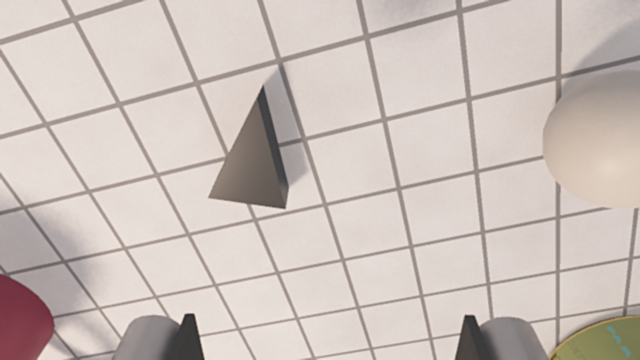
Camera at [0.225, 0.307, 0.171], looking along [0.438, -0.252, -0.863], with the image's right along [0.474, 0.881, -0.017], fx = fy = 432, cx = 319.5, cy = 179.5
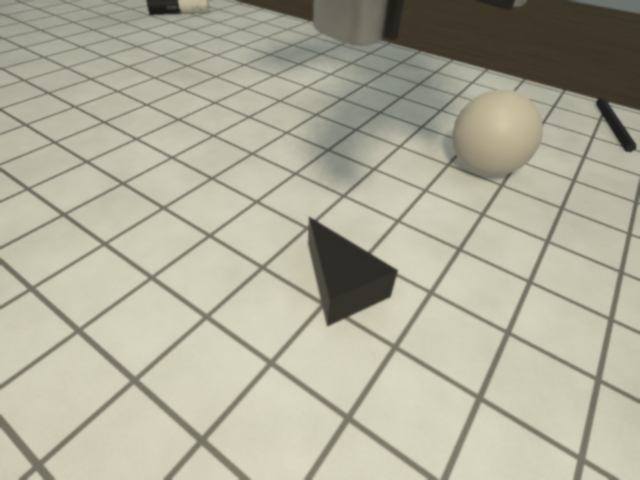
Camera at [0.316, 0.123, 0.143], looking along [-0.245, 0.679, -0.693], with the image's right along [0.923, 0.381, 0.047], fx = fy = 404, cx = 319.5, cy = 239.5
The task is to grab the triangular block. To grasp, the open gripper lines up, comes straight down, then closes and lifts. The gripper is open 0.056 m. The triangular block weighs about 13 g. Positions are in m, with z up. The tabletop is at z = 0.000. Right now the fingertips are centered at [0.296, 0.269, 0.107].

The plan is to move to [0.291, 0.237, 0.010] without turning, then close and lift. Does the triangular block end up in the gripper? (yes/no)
yes
